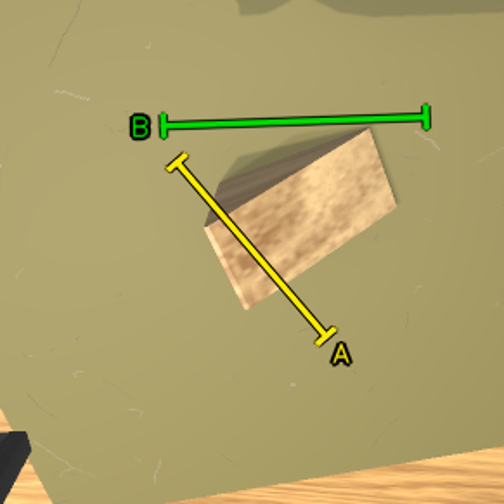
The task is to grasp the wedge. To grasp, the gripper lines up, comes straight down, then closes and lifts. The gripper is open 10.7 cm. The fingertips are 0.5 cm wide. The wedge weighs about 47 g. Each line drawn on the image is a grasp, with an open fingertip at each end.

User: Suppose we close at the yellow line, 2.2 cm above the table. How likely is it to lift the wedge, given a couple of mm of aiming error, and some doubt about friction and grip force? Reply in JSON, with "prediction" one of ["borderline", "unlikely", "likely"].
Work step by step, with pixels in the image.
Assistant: Open fingertips: (177, 162) and (326, 336)
Way in: clear.
The fingers overlap it by 2.7 cm from their tips.
Width at the pads: 4.0 cm
Once gripped, the pads press on it about 5° from head-on.
Weight: about 47 g
Center of mass: (286, 216), 2.3 cm horizontally from the middle of where it's gripped
The pads can hold that.
Answer: {"prediction": "likely"}
